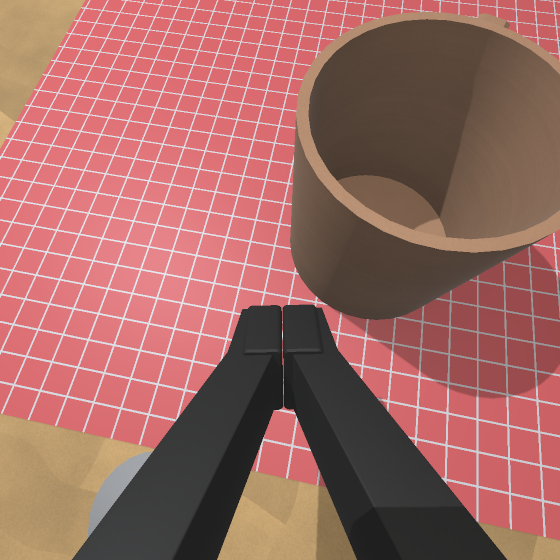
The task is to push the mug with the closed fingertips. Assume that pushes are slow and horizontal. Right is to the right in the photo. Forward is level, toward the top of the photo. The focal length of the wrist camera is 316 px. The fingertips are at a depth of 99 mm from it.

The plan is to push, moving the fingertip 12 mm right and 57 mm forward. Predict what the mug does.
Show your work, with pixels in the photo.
The push goes from [282, 334] to [314, 178].
In the photo, it goes mostly up.
The center of mass is at [395, 196]. Projected to the push's height, it's at [414, 165].
The push's line passes left of the center of mass.
Pushing up, left of the center of mass, turns it clockwise.
Answer: It slides, and turns clockwise by about 25° (seen from above).

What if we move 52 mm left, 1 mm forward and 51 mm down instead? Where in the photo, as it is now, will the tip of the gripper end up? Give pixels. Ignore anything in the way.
[172, 347]

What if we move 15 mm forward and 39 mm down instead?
[282, 313]
